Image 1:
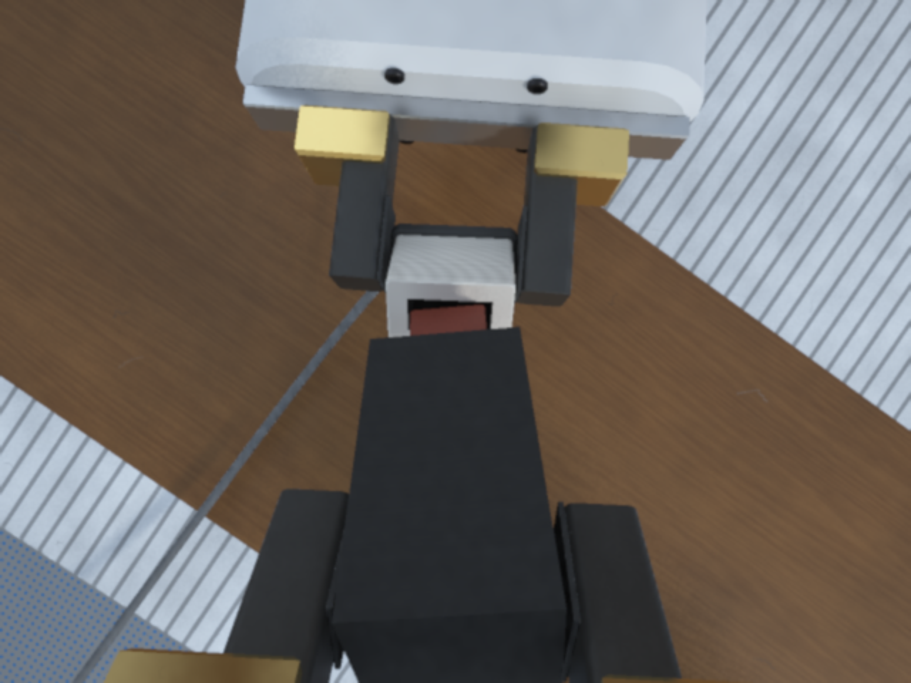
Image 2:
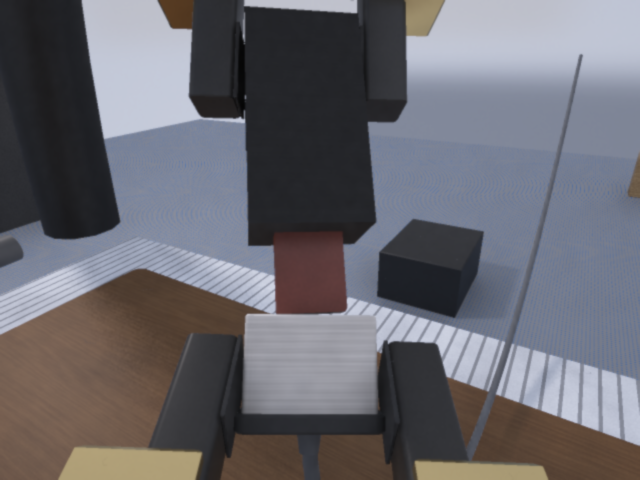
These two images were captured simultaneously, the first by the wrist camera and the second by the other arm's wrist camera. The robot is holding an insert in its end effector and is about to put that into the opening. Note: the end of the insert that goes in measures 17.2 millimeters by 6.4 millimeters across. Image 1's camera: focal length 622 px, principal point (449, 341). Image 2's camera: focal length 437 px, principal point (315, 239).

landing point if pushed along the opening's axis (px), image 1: (448, 316)

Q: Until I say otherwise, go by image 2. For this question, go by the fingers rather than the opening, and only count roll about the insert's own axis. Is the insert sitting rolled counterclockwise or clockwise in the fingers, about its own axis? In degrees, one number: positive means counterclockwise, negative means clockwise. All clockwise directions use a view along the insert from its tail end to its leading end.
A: 6
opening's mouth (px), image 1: (449, 316)
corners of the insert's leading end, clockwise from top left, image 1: (412, 310), (482, 304), (483, 325), (416, 330)
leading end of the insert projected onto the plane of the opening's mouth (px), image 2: (311, 316)
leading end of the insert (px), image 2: (311, 313)
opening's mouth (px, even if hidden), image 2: (310, 316)
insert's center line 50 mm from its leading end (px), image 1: (452, 490)
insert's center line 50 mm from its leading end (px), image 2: (302, 129)

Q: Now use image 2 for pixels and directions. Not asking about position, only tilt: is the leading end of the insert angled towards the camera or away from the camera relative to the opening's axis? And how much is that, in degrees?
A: towards, 1°

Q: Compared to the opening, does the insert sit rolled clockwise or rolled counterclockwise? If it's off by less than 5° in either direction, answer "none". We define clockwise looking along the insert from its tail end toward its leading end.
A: counterclockwise

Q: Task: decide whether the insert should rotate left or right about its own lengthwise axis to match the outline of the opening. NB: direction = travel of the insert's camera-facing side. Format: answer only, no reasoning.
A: left
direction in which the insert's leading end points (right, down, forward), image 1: [-0.01, -0.64, 0.77]
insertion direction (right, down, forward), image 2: [-0.01, 0.98, -0.22]
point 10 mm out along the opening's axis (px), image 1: (447, 342)

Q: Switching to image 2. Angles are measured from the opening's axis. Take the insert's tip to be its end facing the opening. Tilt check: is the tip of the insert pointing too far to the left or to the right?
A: right

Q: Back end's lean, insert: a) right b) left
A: b
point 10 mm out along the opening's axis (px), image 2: (310, 276)
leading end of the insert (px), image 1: (448, 318)

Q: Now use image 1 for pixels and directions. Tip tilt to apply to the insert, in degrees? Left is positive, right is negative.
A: -3°

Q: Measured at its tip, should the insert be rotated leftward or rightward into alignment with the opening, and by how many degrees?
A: Rightward, 3°
